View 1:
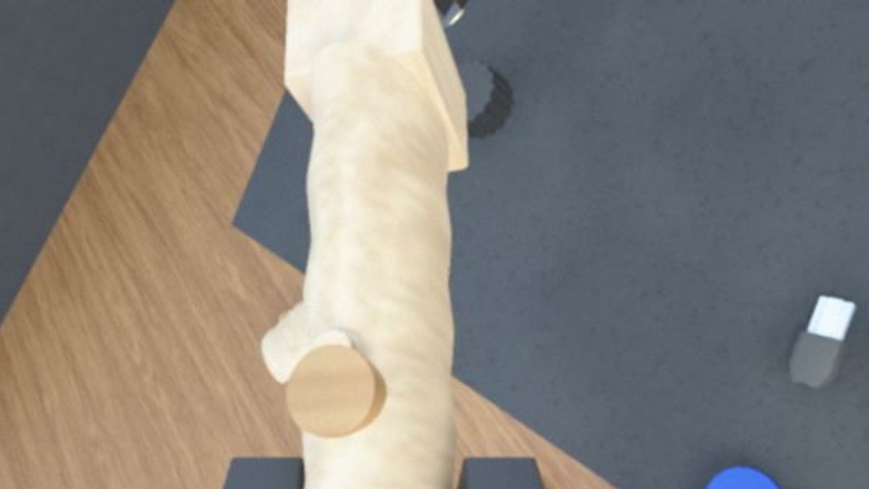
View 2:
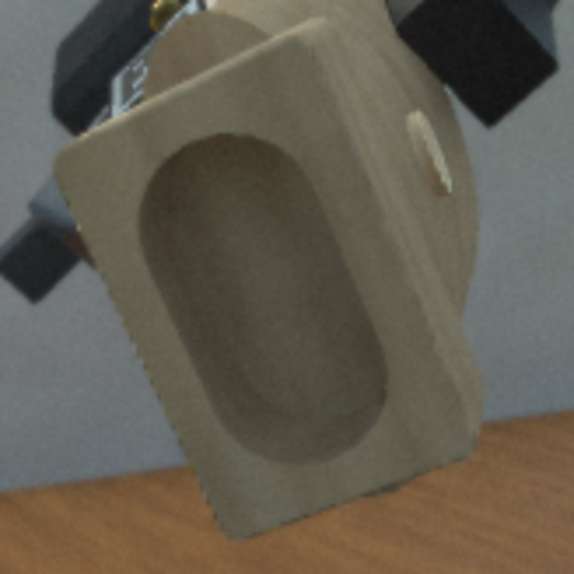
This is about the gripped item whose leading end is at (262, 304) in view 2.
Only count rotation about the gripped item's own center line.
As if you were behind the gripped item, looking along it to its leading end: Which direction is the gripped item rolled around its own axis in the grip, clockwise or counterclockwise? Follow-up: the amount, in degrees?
counterclockwise, 18 degrees
